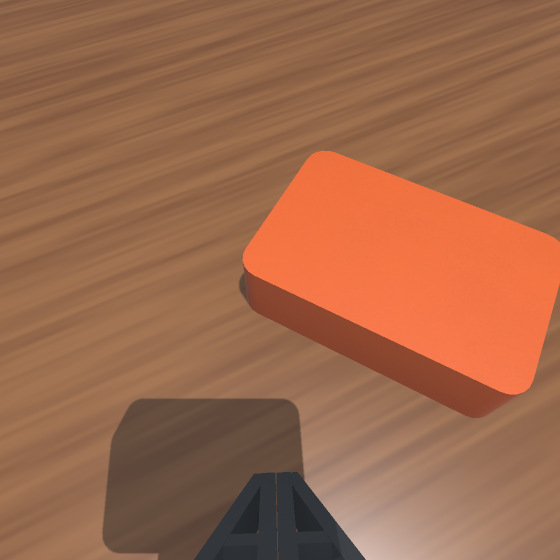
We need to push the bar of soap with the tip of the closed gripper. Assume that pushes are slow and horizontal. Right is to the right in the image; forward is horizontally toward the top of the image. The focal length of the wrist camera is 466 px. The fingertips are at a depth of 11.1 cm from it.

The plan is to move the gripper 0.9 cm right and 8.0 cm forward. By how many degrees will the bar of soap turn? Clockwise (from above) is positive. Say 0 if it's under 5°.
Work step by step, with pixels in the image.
The push goes from (276, 489) to (305, 220).
In the image, it goes mostly up.
The center of mass is at (395, 275).
The push's line passes left of the center of mass.
Pushing up, left of the center of mass, turns it clockwise.
Answer: 37
